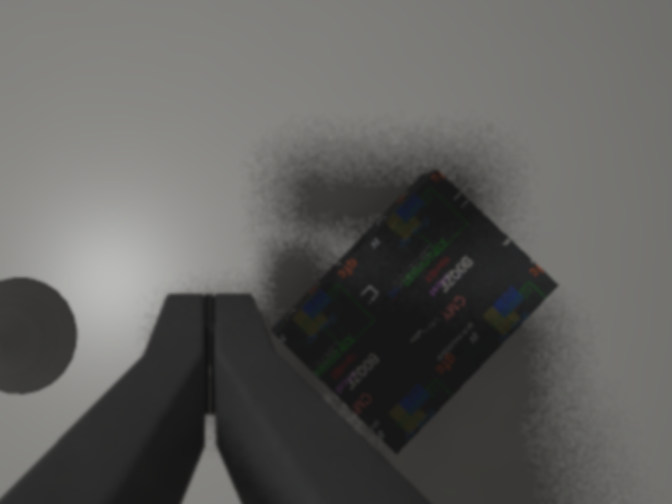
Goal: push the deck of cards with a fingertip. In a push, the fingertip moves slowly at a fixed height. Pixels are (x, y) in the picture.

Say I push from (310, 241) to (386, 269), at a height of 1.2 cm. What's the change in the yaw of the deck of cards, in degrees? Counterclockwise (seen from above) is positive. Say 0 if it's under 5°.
-7
